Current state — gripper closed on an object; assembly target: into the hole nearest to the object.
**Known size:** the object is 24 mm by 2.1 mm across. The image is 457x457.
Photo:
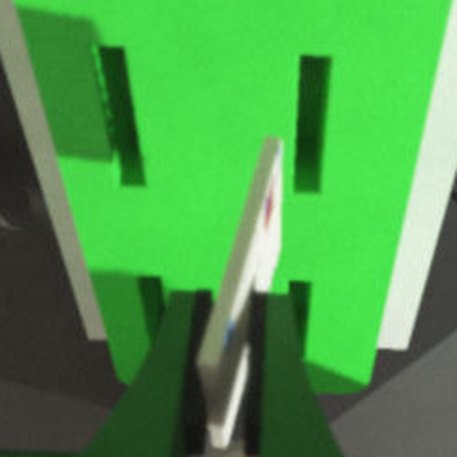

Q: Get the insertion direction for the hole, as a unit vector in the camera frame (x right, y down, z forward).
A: [0.00, -0.82, 0.58]
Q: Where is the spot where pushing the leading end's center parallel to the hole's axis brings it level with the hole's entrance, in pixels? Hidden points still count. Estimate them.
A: (276, 130)
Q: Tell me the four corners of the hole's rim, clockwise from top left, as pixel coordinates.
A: (298, 55), (331, 57), (319, 194), (292, 193)
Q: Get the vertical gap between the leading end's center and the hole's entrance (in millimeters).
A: 13 mm
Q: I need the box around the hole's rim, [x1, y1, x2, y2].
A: [292, 55, 331, 194]
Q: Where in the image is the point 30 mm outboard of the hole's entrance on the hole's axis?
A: (309, 299)
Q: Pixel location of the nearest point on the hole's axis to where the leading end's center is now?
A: (309, 197)
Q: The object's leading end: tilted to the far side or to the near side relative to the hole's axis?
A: near side
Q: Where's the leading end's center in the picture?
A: (273, 196)
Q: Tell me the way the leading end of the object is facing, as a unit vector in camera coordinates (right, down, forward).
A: [0.19, -0.84, 0.50]
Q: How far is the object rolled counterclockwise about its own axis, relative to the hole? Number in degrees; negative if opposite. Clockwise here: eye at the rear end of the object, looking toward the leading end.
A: 0
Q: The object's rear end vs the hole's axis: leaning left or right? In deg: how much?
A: left, 11 degrees
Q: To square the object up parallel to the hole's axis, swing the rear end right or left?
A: right
